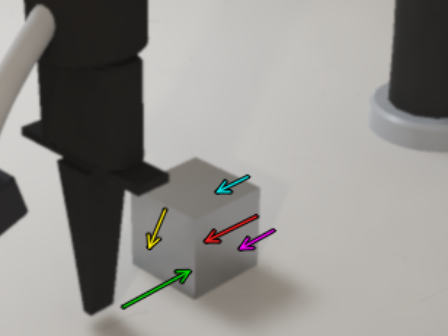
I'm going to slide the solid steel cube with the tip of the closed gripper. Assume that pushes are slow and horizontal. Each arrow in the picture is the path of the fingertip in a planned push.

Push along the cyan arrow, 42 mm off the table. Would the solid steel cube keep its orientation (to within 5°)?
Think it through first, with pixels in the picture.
The push goes from [248, 176] to [217, 191].
In the picture, it goes mostly left.
The center of mass is at [195, 226]. Projected to the push's height, it's at [195, 202].
The push's line passes through the center of mass.
Pushing left, through the center of mass, slides it with almost no turn.
Answer: Yes.
